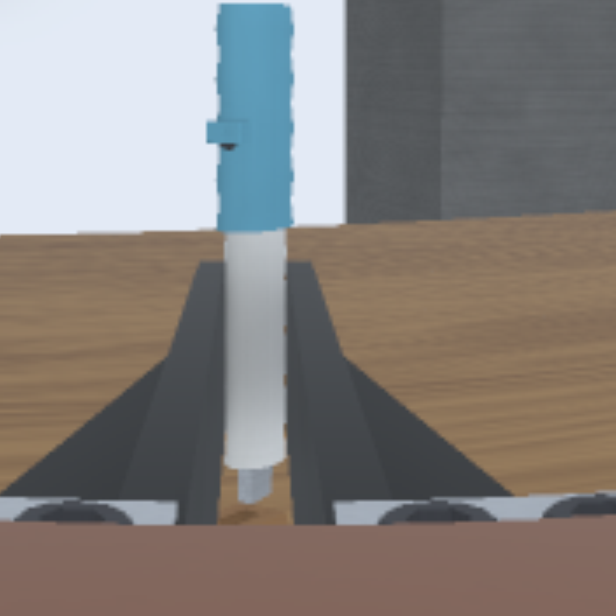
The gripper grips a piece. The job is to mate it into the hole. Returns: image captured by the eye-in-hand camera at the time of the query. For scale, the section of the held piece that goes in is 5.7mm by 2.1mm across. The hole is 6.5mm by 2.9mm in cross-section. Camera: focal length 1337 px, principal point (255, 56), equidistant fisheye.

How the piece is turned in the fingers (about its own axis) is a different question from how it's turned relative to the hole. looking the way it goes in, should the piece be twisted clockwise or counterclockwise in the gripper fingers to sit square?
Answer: counterclockwise
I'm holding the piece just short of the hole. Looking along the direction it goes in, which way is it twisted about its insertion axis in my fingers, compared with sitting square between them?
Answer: Clockwise
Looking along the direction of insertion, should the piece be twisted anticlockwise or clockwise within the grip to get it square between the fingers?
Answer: anticlockwise
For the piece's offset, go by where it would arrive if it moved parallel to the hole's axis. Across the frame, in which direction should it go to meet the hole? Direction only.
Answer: left
